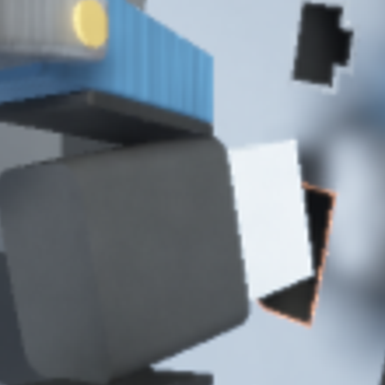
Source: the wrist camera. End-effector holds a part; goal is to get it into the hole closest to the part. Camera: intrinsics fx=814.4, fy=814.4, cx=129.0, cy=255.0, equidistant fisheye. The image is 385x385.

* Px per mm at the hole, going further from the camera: 5.4
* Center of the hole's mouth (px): [284, 249]
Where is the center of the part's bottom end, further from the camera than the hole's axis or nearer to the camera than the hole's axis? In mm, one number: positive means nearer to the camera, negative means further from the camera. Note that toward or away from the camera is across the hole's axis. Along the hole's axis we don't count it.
1.0
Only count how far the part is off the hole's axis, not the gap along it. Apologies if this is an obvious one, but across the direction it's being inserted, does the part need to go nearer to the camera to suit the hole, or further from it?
further
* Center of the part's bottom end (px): [269, 209]
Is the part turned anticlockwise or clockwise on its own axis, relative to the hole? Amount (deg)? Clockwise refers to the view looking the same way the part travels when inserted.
Anticlockwise, 16°
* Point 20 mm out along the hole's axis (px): [205, 263]
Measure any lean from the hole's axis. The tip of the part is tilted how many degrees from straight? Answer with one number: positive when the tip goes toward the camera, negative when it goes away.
+5°
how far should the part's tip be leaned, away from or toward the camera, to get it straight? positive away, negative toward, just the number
+5°
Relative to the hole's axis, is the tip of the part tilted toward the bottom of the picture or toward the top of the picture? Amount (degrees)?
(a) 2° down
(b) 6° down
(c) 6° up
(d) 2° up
c
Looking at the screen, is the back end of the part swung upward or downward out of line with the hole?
downward
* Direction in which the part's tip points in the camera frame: [0.72, -0.22, 0.66]
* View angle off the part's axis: 38°
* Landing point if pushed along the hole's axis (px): [283, 207]
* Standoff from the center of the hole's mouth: 3.9 mm
